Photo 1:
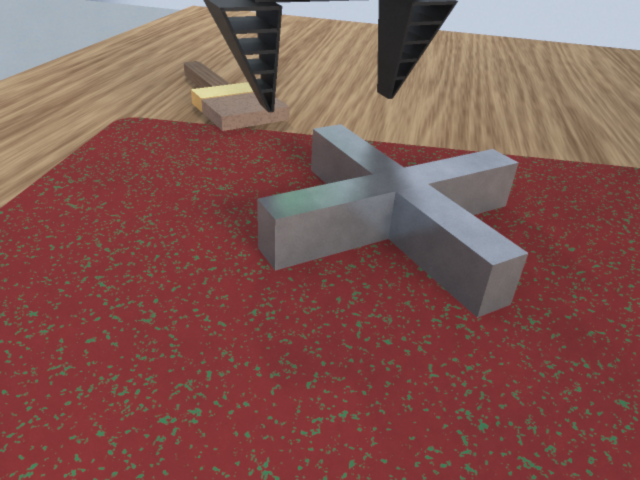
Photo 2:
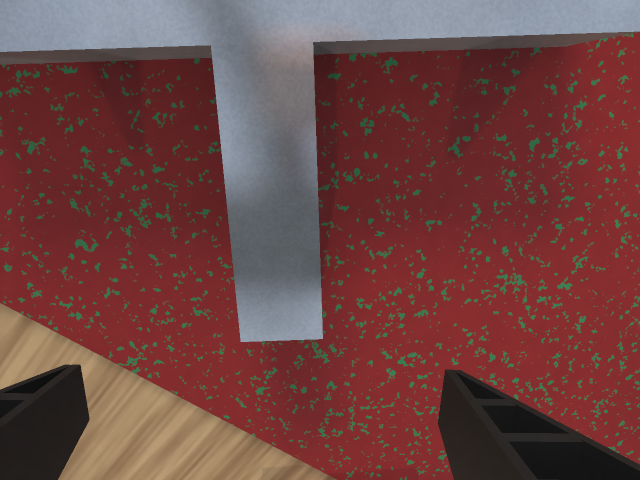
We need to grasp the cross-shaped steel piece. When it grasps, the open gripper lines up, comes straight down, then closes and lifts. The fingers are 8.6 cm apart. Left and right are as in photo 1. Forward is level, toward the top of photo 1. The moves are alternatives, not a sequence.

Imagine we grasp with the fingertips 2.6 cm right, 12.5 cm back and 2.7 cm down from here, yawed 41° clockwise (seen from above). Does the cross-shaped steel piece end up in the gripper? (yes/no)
no

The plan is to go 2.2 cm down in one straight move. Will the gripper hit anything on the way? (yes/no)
no
